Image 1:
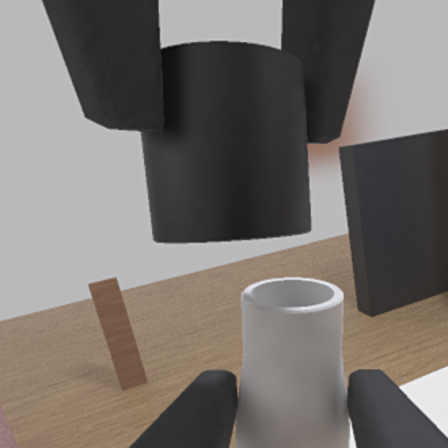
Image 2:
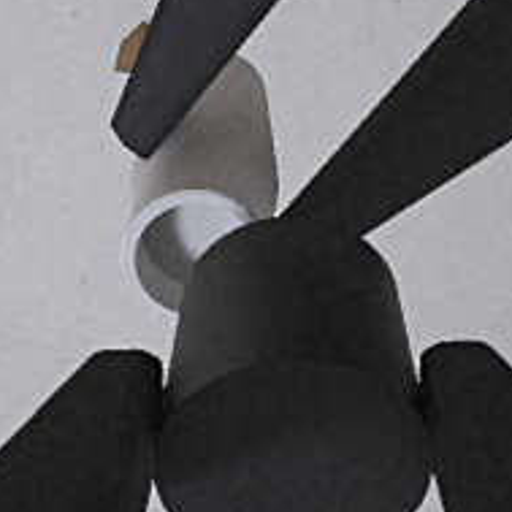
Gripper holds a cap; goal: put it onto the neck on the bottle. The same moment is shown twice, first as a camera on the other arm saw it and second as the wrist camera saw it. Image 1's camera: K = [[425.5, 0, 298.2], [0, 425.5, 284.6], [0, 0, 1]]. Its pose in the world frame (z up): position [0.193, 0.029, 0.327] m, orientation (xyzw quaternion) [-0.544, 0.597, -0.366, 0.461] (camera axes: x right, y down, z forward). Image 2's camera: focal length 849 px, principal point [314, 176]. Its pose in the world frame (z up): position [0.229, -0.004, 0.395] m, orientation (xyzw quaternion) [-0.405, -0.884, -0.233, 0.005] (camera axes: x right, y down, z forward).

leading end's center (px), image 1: [234, 236]
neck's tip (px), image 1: [292, 292]
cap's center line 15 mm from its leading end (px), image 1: [226, 136]
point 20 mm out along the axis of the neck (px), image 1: [292, 178]
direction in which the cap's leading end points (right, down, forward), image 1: [0.06, 0.98, 0.18]
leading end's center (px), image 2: [290, 309]
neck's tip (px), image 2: [196, 260]
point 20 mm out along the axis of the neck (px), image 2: [187, 341]
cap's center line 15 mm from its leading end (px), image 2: [292, 400]
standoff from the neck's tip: 12 mm
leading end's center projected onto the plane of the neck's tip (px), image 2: [285, 266]
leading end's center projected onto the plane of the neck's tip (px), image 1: [237, 304]
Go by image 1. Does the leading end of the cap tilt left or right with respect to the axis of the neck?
right
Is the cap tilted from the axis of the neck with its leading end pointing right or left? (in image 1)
right
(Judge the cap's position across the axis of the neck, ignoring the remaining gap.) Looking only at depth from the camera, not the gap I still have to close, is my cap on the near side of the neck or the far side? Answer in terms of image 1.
It's on the near side.
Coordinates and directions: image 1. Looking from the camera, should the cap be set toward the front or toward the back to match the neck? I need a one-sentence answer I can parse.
It should be set toward the back.
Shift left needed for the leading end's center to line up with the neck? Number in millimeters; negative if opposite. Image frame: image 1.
-9
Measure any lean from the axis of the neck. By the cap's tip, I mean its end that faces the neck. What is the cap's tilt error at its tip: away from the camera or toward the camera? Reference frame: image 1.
The tip is off by 8° toward the camera.
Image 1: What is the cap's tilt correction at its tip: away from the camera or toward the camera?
The tip needs 8° away from the camera.
